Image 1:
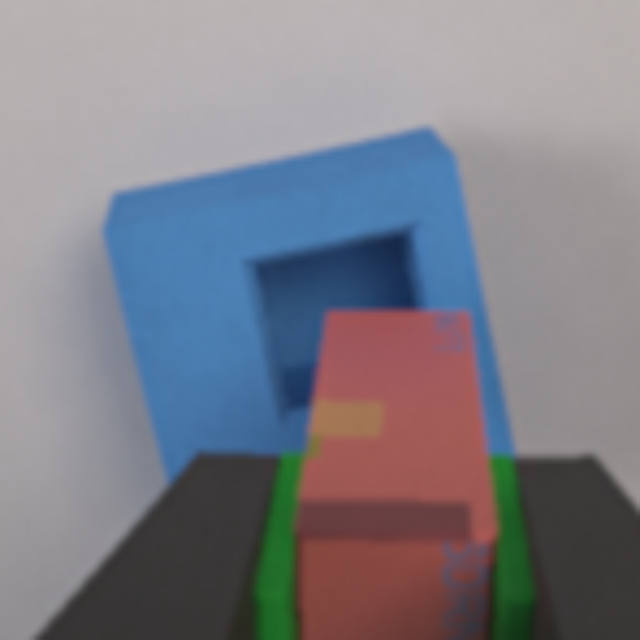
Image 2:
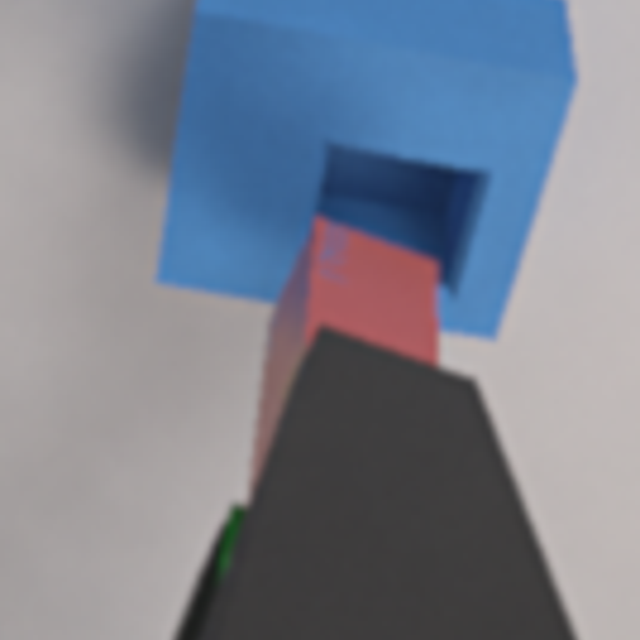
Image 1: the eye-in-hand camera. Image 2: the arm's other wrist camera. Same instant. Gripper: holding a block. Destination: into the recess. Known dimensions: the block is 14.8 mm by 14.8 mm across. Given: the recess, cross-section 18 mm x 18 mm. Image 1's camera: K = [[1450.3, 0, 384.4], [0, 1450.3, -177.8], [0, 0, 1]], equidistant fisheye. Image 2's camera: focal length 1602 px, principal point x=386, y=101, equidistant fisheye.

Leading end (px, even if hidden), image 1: x=397, y=373
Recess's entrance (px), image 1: x=350, y=326
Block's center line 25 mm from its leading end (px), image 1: x=396, y=474
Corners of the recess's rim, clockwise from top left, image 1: x=254, y=268, x=413, y=233, x=444, y=380, x=289, y=415
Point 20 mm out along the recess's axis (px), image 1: x=371, y=387
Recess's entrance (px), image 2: x=390, y=224
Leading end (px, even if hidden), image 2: x=351, y=288
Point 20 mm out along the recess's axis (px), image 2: x=385, y=337
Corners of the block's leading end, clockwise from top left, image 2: x=319, y=220, x=429, y=261, x=382, y=352, x=275, y=313
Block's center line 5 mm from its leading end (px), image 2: x=350, y=311
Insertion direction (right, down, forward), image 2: [0.02, -0.55, 0.83]
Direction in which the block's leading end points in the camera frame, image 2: [0.01, -0.43, 0.90]
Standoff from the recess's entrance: 8.5 mm
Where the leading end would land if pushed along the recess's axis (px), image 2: x=354, y=242
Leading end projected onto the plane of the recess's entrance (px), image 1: x=387, y=348
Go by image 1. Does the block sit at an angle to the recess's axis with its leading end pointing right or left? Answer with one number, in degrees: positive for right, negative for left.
8
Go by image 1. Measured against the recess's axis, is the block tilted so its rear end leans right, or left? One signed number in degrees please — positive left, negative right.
8
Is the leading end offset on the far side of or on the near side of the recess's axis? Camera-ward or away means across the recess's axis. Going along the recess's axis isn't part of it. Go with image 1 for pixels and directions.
Far side
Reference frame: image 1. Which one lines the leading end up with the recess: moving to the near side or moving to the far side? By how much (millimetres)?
4.0 mm to the near side
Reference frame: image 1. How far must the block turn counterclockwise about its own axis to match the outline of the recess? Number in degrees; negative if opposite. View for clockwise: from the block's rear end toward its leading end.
12
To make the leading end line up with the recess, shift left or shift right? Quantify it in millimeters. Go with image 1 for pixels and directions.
3.0 mm left
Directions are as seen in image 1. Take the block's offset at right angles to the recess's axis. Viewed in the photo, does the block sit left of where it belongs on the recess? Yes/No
No
